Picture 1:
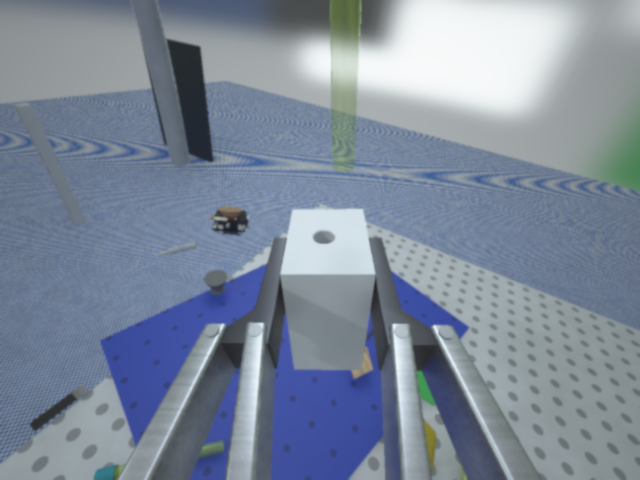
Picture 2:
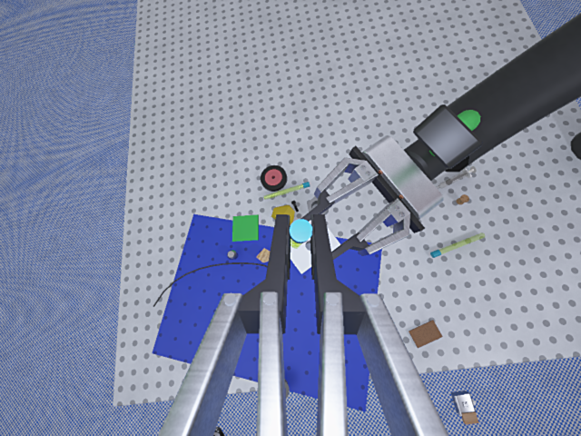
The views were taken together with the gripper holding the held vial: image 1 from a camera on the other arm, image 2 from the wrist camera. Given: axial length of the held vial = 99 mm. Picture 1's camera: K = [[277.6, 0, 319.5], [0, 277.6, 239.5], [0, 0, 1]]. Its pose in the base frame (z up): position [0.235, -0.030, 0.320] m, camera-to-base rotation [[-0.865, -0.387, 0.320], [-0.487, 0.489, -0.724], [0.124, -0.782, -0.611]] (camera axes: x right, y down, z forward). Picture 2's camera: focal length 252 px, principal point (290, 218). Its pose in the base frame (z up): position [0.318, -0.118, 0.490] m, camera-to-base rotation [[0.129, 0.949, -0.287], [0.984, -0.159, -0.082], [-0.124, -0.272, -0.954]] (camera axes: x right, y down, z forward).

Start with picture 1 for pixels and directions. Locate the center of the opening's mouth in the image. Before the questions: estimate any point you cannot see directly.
(324, 236)
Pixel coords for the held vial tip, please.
(343, 167)
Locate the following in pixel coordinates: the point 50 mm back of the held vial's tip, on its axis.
(345, 17)
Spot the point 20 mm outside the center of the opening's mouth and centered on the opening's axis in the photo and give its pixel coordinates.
(323, 197)
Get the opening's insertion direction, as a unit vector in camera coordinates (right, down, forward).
[0.02, 0.79, 0.61]
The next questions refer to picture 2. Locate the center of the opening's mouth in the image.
(310, 245)
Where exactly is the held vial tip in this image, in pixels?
(295, 243)
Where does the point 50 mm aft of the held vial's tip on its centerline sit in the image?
(297, 238)
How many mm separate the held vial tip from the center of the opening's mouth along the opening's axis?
28 mm
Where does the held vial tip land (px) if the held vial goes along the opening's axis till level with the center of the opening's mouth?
(296, 245)
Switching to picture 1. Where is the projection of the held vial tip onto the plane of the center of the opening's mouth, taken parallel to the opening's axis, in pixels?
(341, 222)
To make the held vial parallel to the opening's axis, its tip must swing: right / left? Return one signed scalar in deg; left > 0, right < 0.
1
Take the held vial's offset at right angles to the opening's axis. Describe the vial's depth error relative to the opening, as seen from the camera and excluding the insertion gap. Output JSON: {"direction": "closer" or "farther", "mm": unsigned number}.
{"direction": "farther", "mm": 12}
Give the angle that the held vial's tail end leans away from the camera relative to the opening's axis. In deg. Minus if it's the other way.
-2
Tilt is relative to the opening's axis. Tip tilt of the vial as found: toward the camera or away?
As found, the tip is tilted 2° away from the camera.
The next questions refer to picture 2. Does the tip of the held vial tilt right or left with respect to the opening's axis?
Left
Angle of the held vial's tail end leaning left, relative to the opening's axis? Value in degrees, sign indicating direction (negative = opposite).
-3
